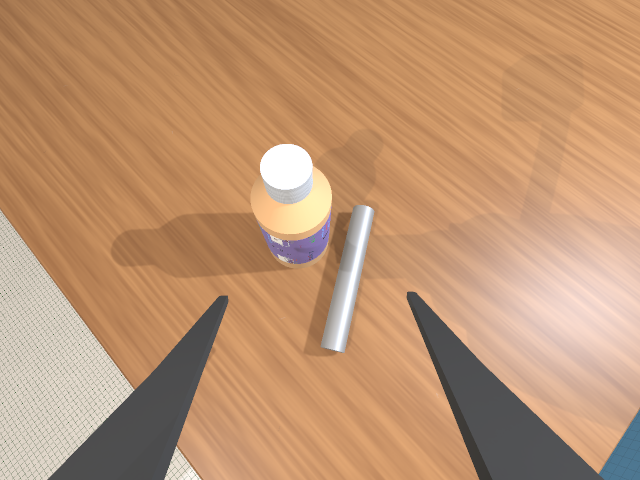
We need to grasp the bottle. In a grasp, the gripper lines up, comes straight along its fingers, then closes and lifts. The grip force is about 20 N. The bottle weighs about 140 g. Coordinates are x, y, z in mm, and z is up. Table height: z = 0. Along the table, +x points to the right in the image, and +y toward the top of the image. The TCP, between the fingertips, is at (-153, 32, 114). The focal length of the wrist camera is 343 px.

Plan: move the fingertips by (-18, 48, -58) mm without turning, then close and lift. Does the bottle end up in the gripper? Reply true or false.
false
